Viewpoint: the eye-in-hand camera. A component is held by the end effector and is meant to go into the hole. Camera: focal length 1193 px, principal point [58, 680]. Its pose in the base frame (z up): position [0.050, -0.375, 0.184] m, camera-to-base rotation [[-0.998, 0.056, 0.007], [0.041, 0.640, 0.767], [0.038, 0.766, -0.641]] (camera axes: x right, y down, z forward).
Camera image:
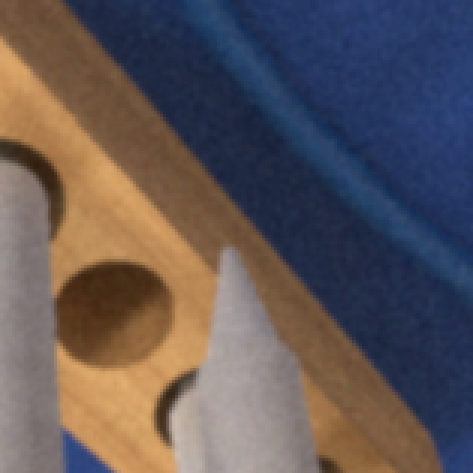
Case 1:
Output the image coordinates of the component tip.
[229, 254]

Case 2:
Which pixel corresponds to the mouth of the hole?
[113, 316]

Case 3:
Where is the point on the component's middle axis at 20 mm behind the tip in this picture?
[243, 348]

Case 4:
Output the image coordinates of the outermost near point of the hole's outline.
[100, 262]

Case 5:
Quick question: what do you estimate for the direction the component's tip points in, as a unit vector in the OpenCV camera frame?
[0.00, -0.80, 0.60]

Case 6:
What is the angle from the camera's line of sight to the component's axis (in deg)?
34 deg

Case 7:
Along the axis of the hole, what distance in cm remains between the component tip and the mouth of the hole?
0.12 cm

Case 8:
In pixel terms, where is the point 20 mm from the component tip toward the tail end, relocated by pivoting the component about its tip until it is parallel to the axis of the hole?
[250, 341]

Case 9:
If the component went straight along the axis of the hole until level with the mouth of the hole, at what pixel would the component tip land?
[228, 249]

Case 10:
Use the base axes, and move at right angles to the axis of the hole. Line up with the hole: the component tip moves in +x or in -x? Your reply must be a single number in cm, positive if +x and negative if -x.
+1.57

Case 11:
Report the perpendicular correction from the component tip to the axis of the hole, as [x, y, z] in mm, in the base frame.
[15.7, 9.4, 0.0]

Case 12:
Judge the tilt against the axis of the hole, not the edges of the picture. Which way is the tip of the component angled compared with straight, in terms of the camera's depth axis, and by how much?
Toward the camera, 3°

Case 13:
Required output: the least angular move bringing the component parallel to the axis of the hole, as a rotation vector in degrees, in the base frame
[3, -2, 0]

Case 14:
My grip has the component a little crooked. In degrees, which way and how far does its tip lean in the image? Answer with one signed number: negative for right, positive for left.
-3°

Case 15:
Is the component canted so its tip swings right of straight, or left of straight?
Right

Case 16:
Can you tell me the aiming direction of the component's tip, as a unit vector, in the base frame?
[-0.04, -0.05, -1.00]

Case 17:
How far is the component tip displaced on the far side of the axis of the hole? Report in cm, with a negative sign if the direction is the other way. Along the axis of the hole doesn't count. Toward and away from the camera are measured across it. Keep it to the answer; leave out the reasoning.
-0.63

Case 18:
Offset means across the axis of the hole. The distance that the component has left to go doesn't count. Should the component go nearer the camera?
No
